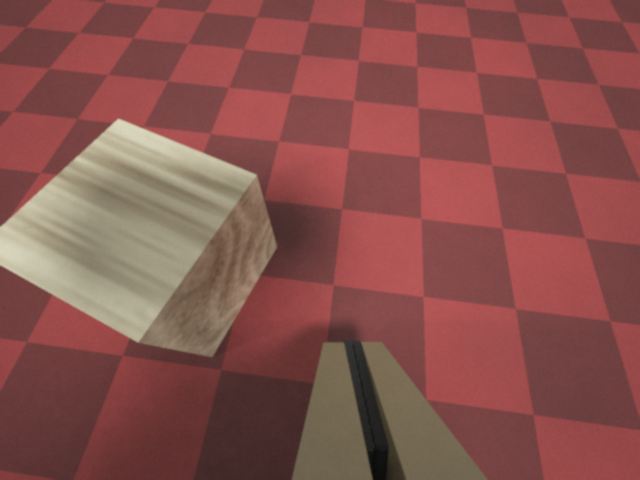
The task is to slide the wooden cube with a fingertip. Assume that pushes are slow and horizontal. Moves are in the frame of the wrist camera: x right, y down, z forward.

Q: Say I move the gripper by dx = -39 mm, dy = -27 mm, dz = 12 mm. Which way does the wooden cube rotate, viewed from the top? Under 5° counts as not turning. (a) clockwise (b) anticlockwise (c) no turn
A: b

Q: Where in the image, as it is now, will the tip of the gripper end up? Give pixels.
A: (220, 253)

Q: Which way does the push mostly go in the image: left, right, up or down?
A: left

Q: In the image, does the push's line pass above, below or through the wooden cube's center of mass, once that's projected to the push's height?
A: Above it
